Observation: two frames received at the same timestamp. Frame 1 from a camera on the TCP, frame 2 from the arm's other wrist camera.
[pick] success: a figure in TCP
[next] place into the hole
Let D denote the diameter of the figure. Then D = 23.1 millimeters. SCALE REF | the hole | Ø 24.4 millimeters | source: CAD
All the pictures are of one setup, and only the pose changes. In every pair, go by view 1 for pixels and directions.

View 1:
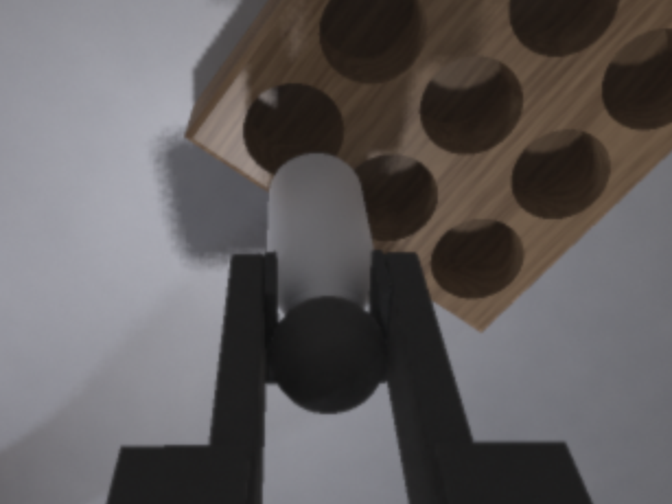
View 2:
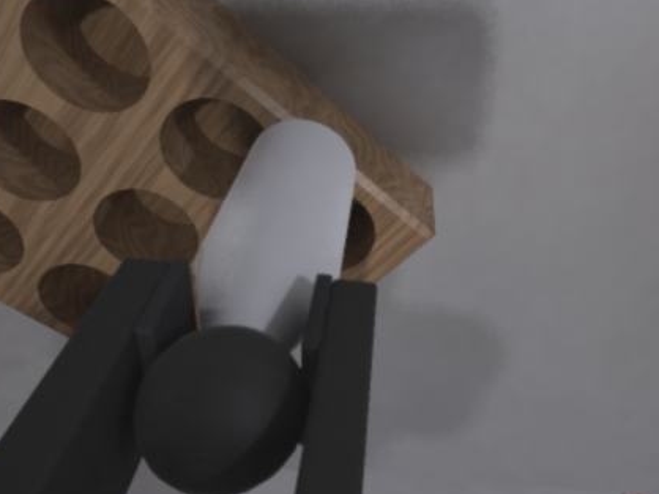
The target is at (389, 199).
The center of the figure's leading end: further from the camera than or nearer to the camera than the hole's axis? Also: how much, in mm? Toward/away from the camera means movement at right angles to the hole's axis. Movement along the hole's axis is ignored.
nearer, 4.7 mm

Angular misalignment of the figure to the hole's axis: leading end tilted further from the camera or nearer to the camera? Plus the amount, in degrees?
0°

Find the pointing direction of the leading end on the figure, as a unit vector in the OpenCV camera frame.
[0.00, -0.48, 0.88]

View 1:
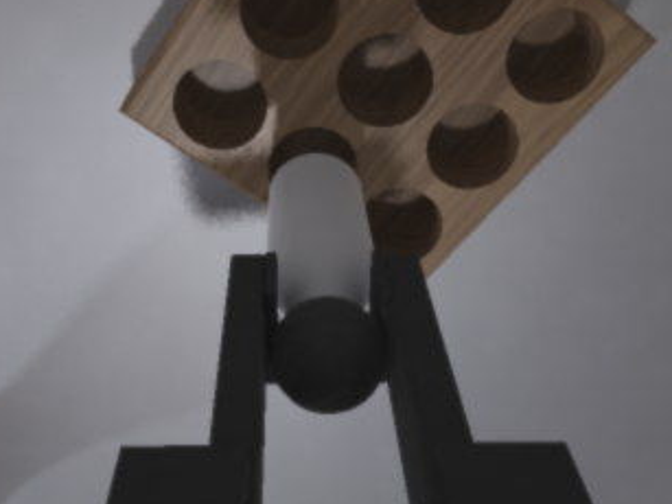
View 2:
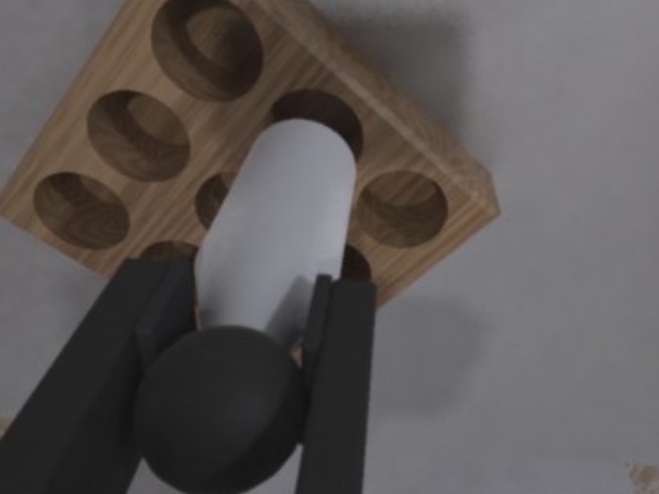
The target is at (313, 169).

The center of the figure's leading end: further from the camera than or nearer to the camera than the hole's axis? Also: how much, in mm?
0.0 mm

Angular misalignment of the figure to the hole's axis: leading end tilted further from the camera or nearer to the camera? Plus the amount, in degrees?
0°

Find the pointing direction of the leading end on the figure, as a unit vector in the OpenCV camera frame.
[0.00, -0.48, 0.88]

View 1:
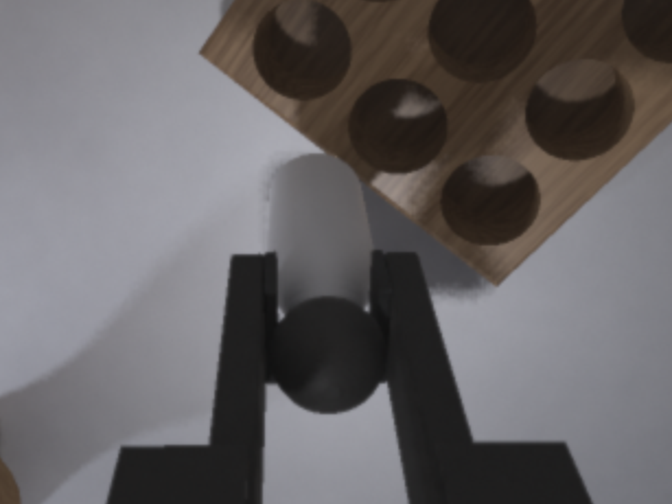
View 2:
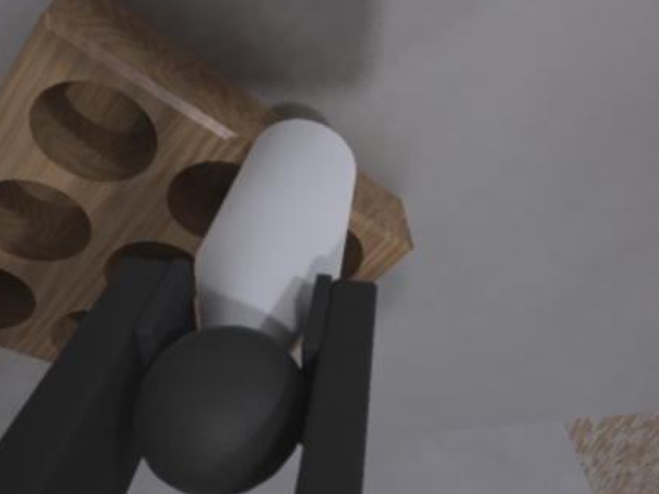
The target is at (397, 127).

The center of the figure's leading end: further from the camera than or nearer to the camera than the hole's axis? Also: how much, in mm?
further, 20.3 mm

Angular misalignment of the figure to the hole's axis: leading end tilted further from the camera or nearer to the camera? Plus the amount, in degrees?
nearer, 2°

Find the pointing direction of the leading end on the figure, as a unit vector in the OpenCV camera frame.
[0.00, -0.48, 0.88]

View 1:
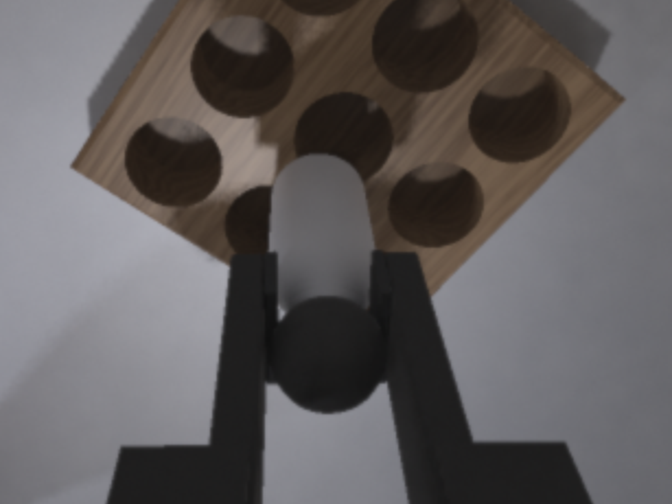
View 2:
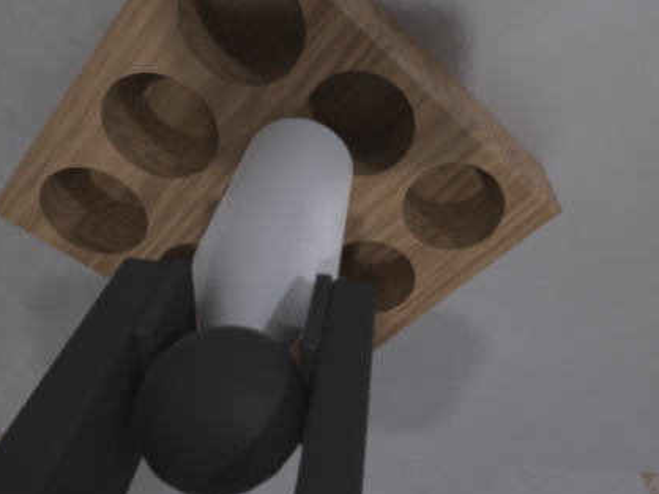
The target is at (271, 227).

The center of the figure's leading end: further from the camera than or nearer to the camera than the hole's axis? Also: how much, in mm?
nearer, 10.1 mm

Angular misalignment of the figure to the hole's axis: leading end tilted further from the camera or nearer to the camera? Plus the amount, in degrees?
0°

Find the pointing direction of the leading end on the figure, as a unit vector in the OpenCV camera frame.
[0.01, -0.48, 0.88]
